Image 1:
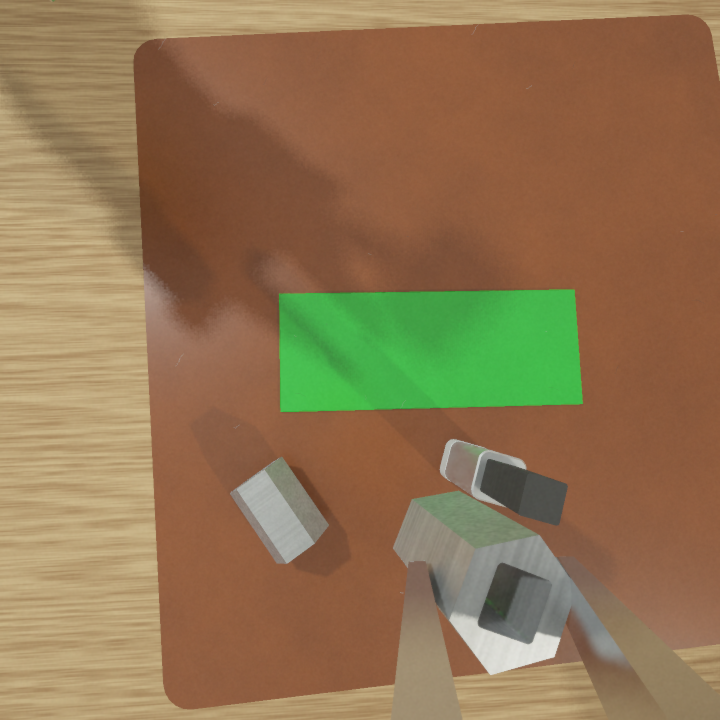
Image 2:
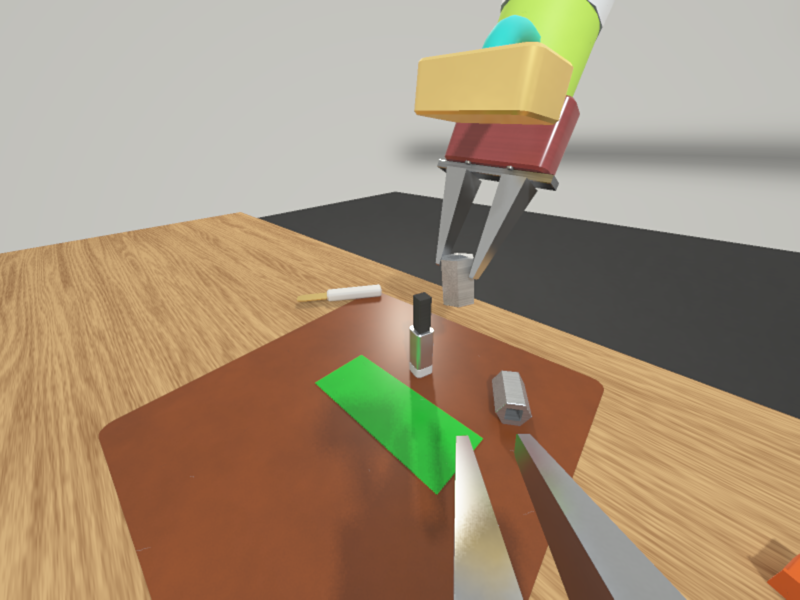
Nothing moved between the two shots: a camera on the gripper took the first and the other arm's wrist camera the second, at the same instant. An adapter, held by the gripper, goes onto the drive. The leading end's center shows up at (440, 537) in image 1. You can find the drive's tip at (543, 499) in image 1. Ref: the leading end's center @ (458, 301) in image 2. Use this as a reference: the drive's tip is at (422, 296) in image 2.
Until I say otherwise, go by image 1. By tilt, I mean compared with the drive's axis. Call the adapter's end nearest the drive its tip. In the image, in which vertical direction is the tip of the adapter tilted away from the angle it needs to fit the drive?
Up

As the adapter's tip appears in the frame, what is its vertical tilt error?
Tip tilted up

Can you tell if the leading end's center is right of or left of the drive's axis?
Left

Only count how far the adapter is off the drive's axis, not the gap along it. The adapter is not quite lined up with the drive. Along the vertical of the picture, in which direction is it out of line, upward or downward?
Downward

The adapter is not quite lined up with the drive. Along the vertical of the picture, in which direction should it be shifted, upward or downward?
Upward

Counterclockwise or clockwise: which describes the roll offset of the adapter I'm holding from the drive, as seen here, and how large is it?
Clockwise, 7°.

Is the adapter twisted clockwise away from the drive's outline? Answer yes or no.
Yes

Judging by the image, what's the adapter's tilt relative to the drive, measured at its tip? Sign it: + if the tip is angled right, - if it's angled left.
-10°
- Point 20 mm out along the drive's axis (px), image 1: (580, 516)
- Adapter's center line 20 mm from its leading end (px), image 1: (473, 566)
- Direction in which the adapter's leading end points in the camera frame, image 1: [-0.21, 0.04, 0.98]
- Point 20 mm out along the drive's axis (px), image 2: (422, 275)
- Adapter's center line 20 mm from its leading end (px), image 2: (457, 278)
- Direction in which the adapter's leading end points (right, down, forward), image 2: [0.10, 0.93, 0.34]
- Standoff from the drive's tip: 3 mm
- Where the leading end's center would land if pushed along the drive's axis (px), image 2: (458, 304)
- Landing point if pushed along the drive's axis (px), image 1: (437, 534)

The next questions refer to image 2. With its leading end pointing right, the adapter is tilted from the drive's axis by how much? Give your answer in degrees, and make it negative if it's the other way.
6
